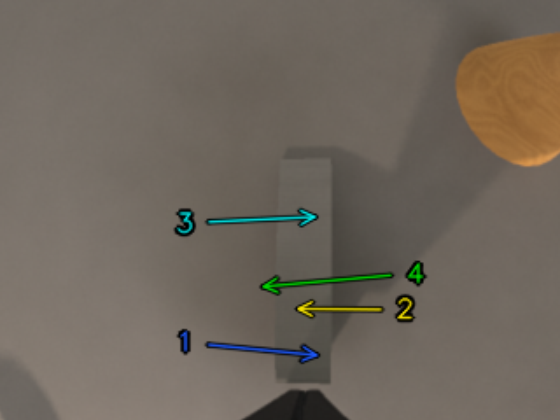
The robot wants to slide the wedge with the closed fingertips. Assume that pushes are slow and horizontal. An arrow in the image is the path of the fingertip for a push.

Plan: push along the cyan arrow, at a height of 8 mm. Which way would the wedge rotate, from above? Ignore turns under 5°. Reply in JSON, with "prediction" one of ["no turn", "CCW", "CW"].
{"prediction": "CW"}

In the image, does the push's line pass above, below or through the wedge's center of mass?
Above it

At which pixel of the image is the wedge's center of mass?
[305, 290]

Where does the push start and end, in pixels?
From [208, 221] to [314, 216]
